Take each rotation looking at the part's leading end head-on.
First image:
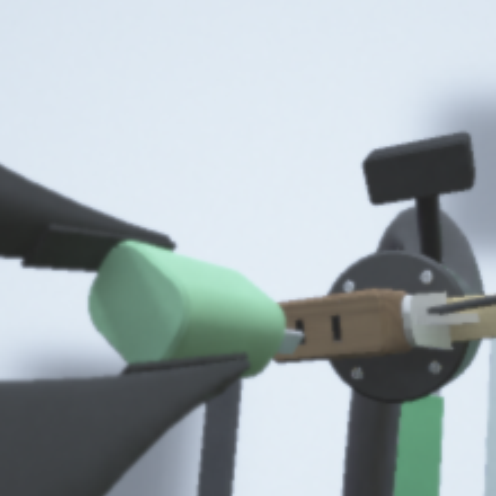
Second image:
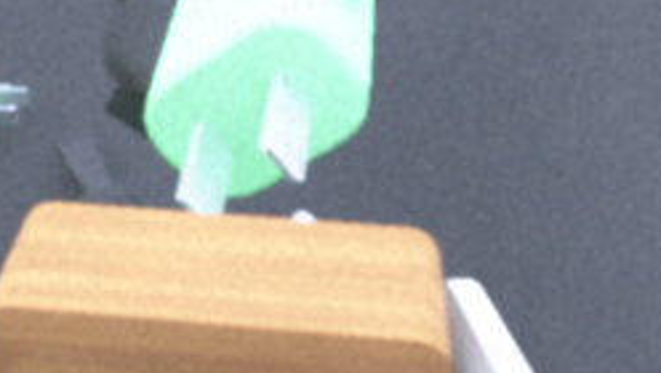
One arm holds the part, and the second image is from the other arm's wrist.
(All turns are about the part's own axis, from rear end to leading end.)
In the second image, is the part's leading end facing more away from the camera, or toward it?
Toward
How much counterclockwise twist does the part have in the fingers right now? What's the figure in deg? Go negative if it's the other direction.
-18
